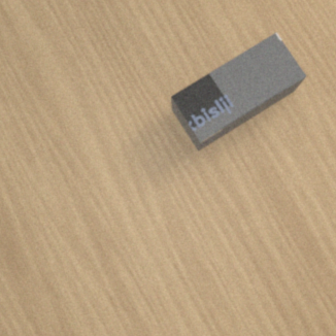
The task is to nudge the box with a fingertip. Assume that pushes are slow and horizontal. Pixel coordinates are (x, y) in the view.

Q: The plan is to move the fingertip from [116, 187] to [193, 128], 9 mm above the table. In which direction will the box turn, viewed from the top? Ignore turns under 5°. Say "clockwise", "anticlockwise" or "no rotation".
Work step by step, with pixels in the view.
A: In the view, it goes mostly right.
The center of mass is at [235, 93].
The push's line passes through the center of mass.
Pushing right, through the center of mass, slides it with almost no turn.
Answer: no rotation
